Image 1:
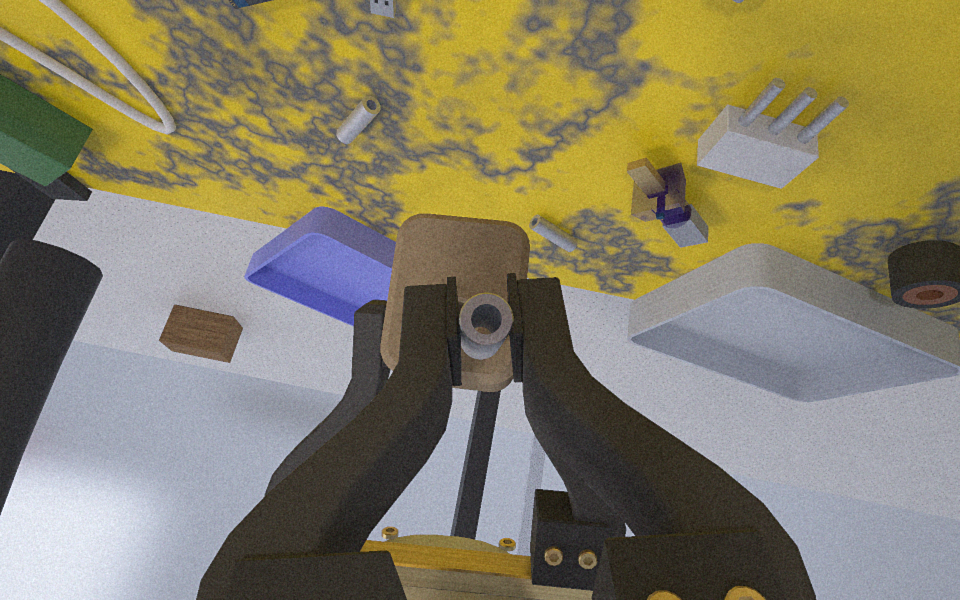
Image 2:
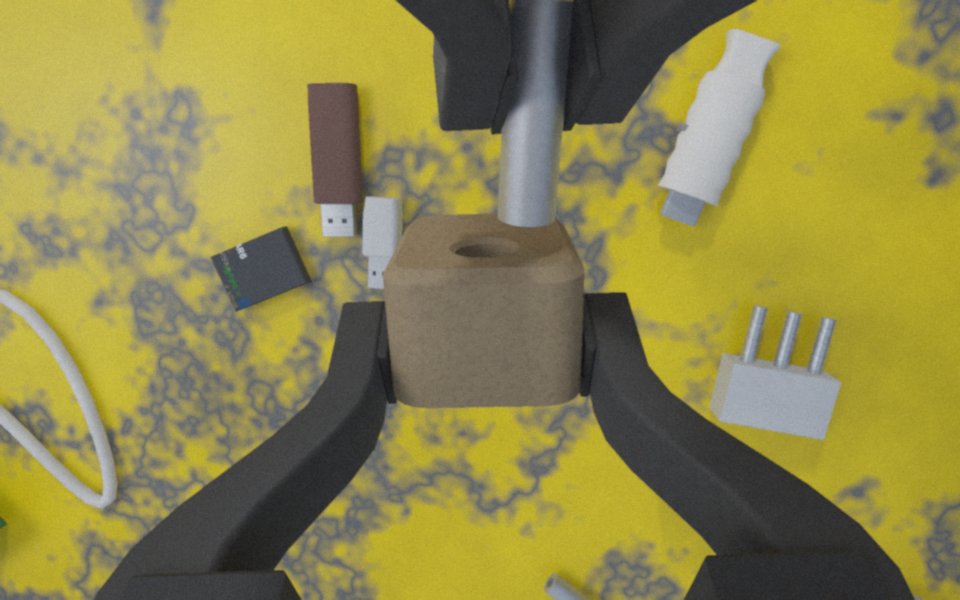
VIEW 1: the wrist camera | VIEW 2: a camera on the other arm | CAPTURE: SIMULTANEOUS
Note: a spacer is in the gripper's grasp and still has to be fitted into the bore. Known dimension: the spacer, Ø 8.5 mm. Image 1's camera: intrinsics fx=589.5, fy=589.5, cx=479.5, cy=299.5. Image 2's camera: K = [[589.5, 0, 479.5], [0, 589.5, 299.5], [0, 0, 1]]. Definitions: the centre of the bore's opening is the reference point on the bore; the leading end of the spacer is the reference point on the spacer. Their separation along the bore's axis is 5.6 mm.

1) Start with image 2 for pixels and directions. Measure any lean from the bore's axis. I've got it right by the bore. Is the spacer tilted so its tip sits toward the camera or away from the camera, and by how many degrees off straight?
Tip away from the camera, 3.6°

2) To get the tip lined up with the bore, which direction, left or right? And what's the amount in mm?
Left, 7 mm

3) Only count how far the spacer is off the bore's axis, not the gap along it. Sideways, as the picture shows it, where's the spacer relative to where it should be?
Too far right

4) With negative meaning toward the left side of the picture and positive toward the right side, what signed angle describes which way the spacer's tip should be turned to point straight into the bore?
+3.3°

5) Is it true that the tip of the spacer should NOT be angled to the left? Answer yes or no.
yes

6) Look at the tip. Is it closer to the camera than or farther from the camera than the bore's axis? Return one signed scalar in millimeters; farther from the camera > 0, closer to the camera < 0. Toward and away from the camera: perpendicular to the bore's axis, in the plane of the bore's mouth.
-4

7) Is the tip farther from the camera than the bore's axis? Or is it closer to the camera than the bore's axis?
Closer
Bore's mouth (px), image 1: (453, 321)
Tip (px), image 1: (480, 338)
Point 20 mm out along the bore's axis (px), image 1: (446, 299)
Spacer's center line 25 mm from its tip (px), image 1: (485, 322)
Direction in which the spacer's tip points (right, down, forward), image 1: [-0.03, 0.17, 0.99]
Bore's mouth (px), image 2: (484, 247)
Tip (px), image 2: (526, 217)
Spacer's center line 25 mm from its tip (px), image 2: (537, 33)
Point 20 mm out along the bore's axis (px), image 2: (480, 115)
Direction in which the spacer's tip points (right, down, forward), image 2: [-0.03, 0.90, 0.43]
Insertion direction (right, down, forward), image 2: [0.03, 0.93, 0.37]
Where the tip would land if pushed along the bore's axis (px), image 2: (526, 253)
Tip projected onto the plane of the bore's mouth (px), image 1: (481, 343)
